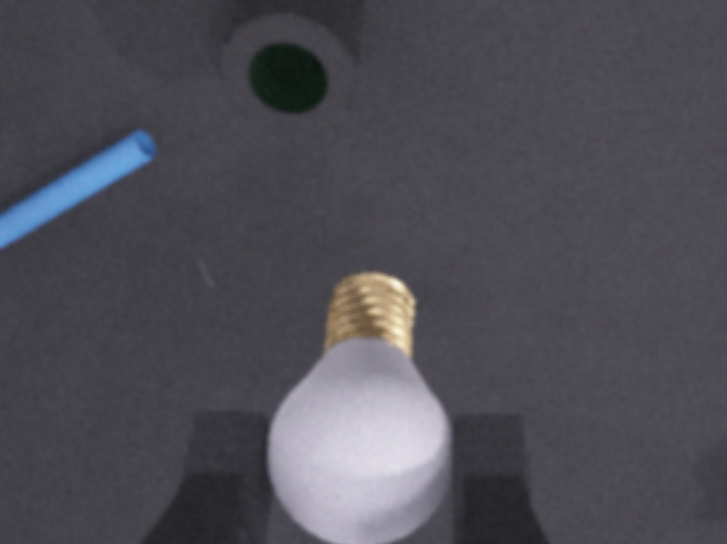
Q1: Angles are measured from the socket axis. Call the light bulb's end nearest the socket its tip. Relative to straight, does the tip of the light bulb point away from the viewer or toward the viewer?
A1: toward
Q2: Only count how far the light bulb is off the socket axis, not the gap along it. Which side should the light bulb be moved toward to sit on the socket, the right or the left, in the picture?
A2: left
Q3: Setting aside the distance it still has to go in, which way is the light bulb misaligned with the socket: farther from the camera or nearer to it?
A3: Farther
